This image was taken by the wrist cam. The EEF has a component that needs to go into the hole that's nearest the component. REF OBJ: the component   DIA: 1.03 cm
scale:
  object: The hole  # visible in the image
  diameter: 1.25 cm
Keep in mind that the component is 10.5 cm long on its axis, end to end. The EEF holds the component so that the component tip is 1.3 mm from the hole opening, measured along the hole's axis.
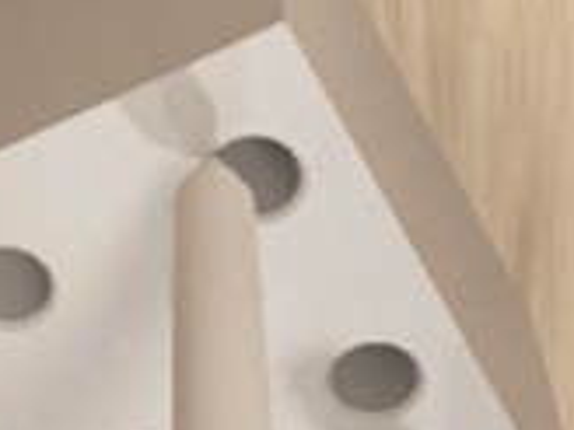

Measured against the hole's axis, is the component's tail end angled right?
Yes

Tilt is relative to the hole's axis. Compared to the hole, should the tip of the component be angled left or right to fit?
Right.

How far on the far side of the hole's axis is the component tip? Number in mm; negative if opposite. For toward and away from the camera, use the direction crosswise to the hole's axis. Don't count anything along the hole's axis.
-3

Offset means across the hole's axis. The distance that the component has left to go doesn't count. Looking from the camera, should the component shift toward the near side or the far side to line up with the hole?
Far side

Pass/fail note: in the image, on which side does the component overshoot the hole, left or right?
Left

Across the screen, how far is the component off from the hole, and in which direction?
6 mm to the left

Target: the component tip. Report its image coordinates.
(210, 165)

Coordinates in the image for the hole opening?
(253, 180)

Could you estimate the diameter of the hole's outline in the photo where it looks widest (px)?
96 px

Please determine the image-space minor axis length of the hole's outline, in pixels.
81 px

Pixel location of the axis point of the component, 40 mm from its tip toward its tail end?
(219, 372)

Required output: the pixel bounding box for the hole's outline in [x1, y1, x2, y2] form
[205, 139, 301, 220]

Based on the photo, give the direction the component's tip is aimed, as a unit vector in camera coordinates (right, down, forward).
[-0.04, -0.42, 0.91]

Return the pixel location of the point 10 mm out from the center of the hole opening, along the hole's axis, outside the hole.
(254, 225)

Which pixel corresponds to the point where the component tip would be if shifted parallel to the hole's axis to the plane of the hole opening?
(210, 159)
